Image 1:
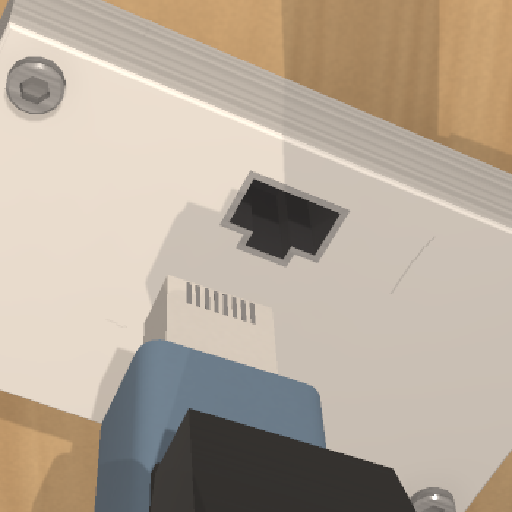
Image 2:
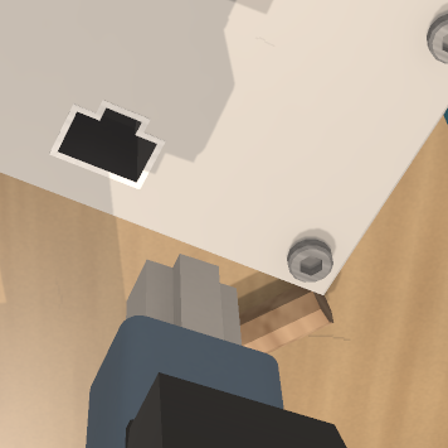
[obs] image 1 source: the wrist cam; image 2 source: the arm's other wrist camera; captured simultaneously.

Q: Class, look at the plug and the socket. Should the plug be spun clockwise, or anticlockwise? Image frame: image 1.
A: clockwise
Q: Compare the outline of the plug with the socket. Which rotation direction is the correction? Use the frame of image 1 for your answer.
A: Clockwise
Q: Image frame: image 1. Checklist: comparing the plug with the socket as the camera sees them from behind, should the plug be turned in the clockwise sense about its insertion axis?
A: Yes
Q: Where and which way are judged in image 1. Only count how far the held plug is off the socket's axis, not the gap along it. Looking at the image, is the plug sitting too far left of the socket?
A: Yes
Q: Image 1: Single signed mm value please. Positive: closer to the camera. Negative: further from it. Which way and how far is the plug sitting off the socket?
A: 5.9
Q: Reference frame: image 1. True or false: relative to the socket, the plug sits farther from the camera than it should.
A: False
